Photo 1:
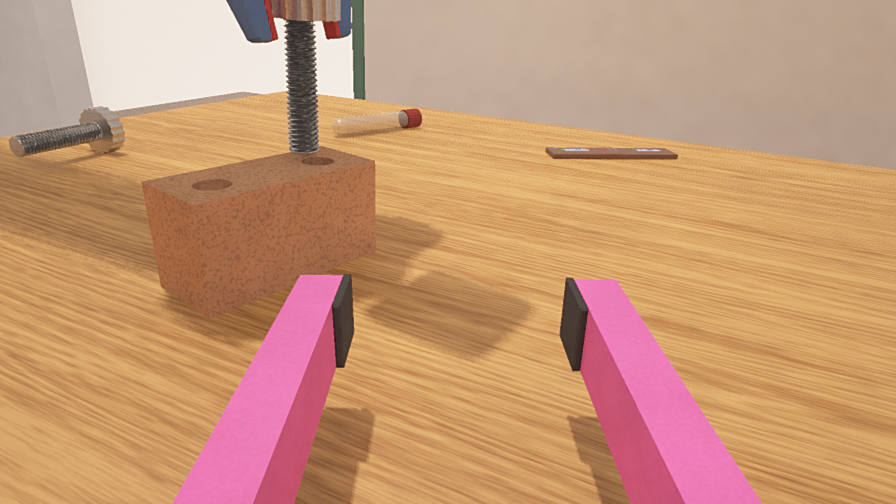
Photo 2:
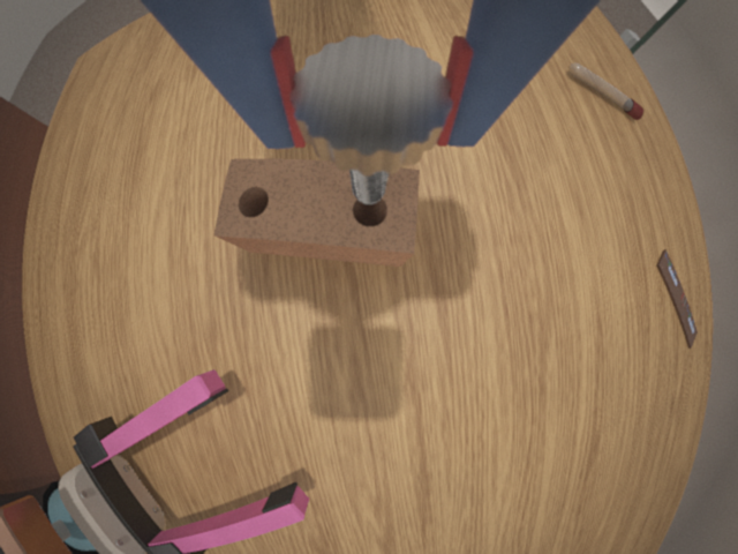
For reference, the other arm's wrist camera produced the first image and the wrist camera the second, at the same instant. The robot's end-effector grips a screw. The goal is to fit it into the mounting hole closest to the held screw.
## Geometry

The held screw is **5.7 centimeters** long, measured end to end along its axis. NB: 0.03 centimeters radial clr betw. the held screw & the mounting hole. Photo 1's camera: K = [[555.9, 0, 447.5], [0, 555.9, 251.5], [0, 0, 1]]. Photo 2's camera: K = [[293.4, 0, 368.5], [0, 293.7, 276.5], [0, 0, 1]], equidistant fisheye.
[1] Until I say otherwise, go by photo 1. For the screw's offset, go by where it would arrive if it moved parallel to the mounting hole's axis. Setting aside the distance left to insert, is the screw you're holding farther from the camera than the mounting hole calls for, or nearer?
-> Farther
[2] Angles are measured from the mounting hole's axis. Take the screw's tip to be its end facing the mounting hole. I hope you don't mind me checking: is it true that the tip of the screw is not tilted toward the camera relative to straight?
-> Yes
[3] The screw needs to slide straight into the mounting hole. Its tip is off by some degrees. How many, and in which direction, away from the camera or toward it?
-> 2 degrees, away from the camera.
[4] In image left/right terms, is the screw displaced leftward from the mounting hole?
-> Yes
